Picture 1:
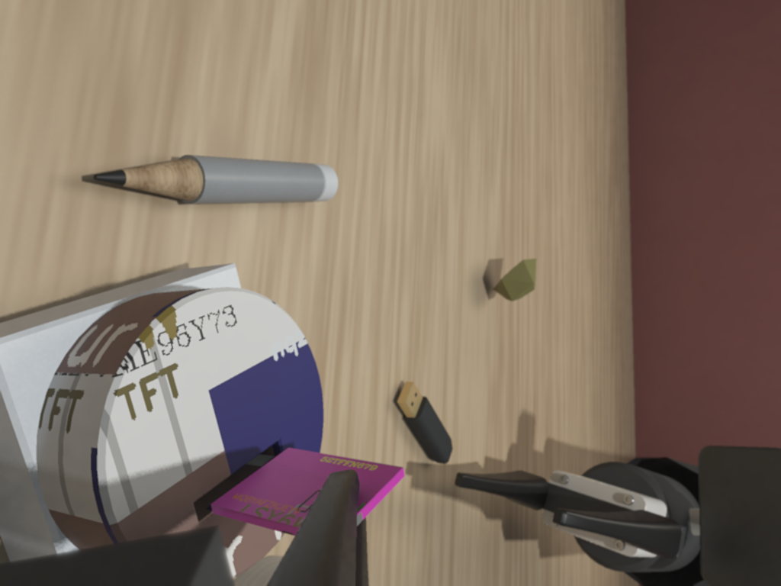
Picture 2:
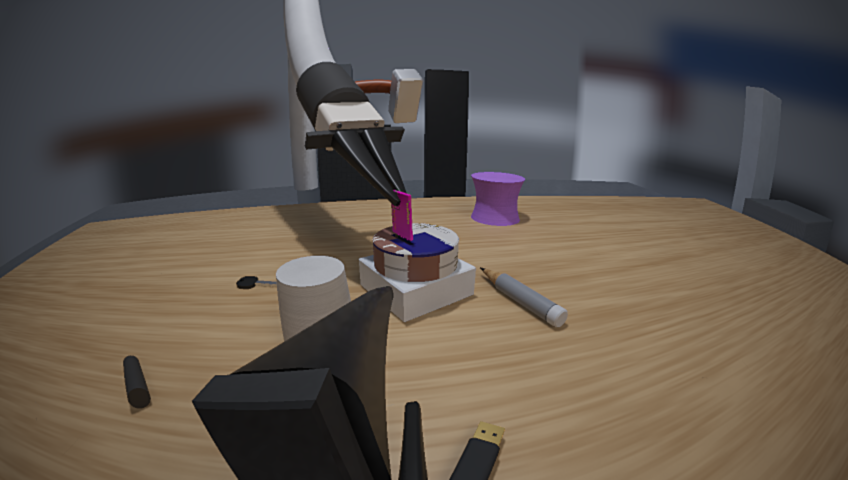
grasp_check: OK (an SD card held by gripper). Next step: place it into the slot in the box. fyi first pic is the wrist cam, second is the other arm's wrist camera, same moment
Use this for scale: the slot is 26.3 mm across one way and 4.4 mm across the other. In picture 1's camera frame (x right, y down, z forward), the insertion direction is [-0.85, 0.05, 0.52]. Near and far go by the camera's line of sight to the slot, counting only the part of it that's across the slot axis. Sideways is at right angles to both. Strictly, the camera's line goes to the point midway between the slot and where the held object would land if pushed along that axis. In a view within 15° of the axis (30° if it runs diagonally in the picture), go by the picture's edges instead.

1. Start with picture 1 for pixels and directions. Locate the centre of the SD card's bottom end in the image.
x=253, y=477

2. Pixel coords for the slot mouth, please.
x=243, y=478

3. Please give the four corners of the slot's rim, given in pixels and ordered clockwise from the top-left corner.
x=194, y=503, x=279, y=440, x=283, y=457, x=200, y=522

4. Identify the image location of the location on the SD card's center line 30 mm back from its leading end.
x=365, y=502

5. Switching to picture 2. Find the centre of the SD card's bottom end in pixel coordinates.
x=402, y=235

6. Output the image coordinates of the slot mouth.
x=402, y=238

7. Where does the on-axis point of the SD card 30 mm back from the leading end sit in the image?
x=400, y=195

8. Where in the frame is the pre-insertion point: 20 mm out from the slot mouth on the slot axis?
x=401, y=212

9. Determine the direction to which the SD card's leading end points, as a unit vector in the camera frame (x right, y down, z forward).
[0.03, 0.93, 0.36]

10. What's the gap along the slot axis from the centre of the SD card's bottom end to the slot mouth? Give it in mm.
2 mm

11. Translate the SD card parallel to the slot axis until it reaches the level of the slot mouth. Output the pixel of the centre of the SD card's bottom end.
x=402, y=239

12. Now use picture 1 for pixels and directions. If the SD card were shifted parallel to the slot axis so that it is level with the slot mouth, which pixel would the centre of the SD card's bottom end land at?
x=245, y=476

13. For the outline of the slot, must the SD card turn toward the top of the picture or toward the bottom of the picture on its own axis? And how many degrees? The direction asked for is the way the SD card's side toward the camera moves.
down, 1°

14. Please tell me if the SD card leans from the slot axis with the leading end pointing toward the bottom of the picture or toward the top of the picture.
up

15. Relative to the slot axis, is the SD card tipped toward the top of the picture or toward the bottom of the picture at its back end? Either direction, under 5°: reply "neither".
neither

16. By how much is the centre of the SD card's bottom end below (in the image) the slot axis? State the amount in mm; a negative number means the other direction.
0
